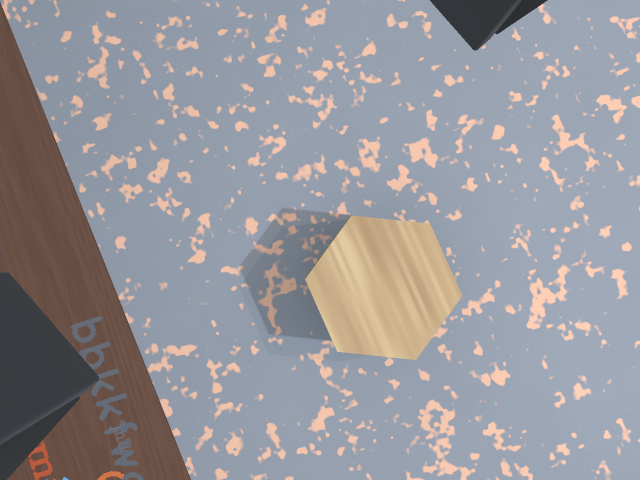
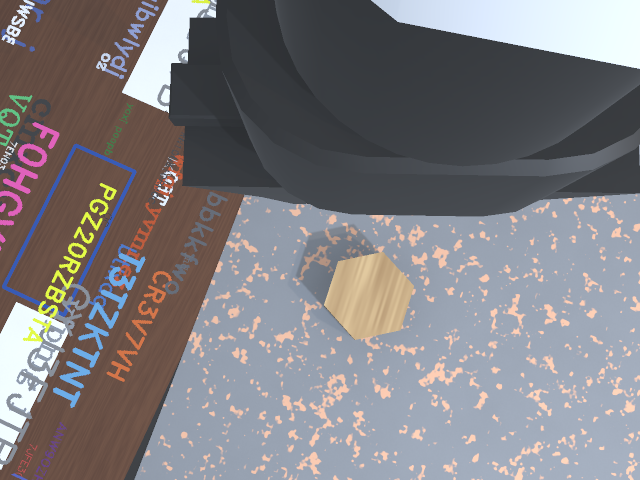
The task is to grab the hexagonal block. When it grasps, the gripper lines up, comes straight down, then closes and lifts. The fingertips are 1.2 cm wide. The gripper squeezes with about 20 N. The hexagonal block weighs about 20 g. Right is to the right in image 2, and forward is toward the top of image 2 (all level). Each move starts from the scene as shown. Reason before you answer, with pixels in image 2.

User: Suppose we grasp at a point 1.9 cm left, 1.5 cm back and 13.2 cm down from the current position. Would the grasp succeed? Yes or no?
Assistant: Open fingertips: (281, 262) and (360, 263)
Their height above the table: 1.2 cm
Way in: a finger hits the hexagonal block at (362, 273).
Answer: No

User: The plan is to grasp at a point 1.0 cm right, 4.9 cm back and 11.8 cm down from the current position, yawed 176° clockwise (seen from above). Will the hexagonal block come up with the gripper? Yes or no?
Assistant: Open fingertips: (335, 330) and (418, 325)
Their height above the table: 2.6 cm
Way in: clear.
Between the pads: nothing. They close 0.4 cm short of it.
Answer: No
